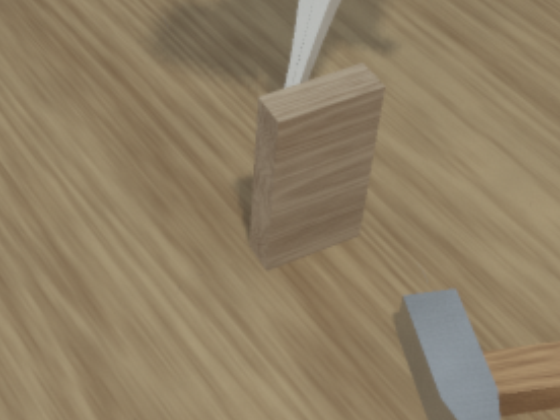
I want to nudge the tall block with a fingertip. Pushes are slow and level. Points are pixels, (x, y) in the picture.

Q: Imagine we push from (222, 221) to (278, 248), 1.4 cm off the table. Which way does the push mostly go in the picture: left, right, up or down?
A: right

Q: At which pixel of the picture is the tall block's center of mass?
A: (312, 171)

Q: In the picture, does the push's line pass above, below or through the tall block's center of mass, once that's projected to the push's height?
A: Below it

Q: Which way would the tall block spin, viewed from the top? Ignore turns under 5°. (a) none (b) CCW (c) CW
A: b
